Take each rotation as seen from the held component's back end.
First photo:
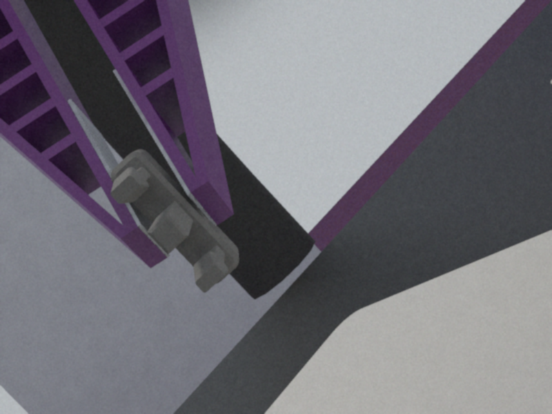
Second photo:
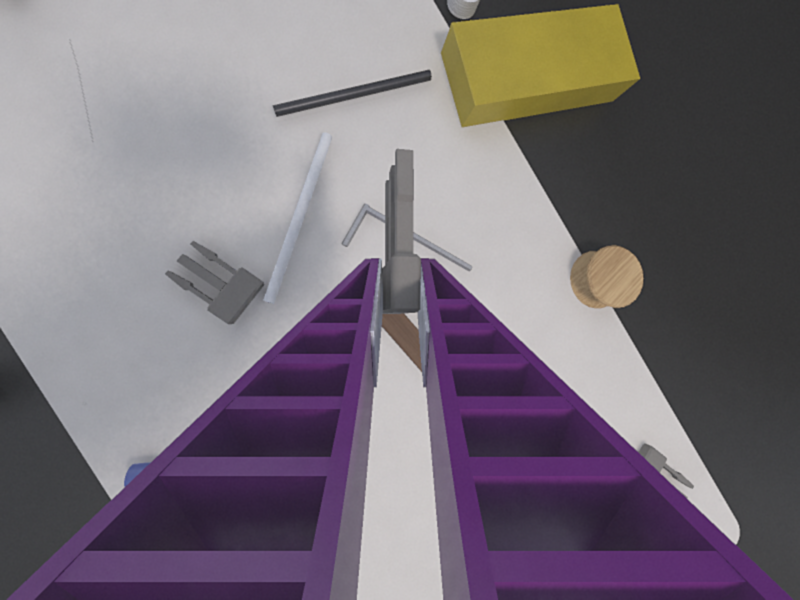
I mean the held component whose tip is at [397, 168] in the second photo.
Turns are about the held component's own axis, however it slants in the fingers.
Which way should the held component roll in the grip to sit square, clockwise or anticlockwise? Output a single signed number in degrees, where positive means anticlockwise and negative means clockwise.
10
